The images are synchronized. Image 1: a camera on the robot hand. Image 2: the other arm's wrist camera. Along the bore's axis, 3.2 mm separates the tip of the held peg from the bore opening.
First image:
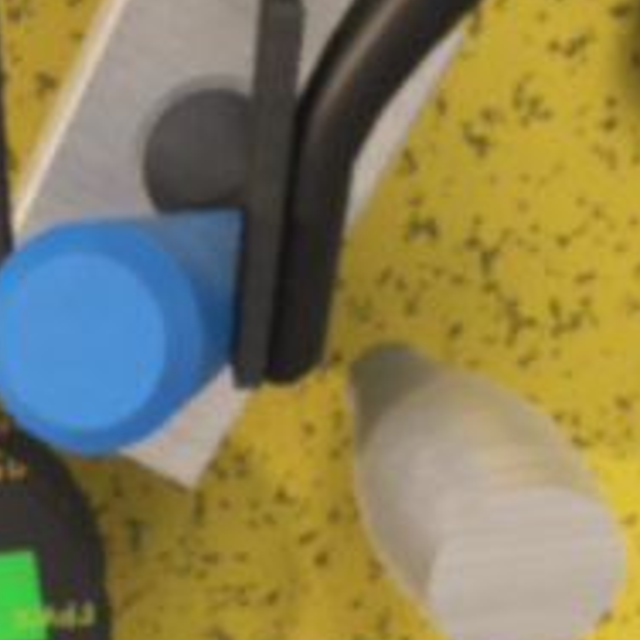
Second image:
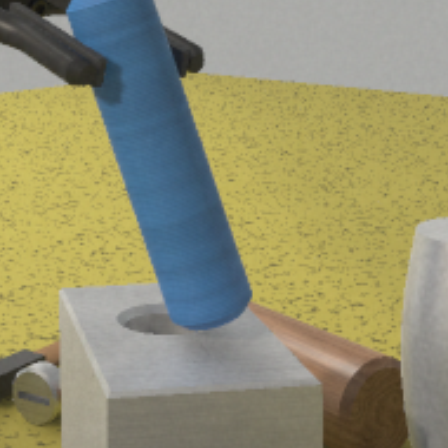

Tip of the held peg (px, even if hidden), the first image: (221, 282)
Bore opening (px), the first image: (213, 167)
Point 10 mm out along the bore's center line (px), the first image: (222, 182)
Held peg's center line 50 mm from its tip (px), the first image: (125, 324)
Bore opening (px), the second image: (166, 318)
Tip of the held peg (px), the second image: (214, 315)
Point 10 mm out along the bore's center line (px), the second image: (166, 266)
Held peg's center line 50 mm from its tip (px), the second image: (127, 57)
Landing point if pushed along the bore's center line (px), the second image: (215, 333)
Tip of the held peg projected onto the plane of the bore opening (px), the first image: (219, 275)

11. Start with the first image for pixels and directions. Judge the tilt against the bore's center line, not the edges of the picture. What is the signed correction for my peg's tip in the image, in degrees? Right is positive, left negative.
-15°

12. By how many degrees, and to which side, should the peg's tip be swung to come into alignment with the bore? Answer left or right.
15 degrees, left

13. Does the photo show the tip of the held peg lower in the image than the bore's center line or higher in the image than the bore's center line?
Lower

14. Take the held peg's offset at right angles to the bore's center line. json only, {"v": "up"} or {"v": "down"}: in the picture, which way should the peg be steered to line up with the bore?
{"v": "up"}

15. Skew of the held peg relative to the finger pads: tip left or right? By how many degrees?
Right, 14°

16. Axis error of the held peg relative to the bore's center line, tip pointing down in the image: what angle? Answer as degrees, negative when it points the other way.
9

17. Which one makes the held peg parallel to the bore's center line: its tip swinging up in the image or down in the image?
Up
